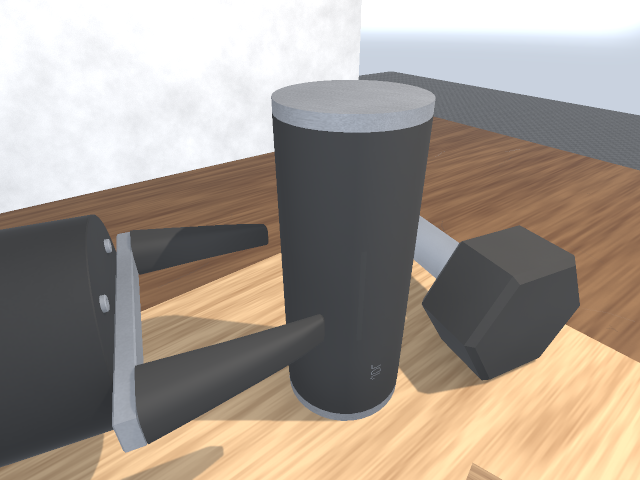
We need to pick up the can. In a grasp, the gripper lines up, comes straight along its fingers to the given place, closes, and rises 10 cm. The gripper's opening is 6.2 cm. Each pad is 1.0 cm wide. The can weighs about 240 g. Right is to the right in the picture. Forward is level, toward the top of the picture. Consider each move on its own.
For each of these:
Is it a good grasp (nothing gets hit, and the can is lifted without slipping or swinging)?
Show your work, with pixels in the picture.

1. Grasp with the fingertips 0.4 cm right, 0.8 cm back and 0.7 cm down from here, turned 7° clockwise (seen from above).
Open fingertips: (284, 256) and (321, 358)
Their height above the table: 6.1 cm
Way in: clear.
The fingers overlap it by 0.4 cm from their tips.
They only catch its edge, so the first finger pushes it aside.
Answer: No

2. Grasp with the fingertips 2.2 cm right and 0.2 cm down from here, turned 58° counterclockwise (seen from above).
Open fingertips: (271, 269) and (426, 284)
Their height above the table: 6.6 cm
Way in: clear.
The fingers overlap it by 1.8 cm from their tips.
Width at the pads: 4.9 cm
Once gripped, the pads press on it about 20° from head-on.
Weight: about 240 g
Center of mass: (346, 262)
The pads can hold that.
Answer: Yes

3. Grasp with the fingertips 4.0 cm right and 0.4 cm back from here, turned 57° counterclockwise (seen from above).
Open fingertips: (314, 271) and (476, 287)
Their height above the table: 6.8 cm
Way in: a finger hits the can at (307, 299).
Answer: No
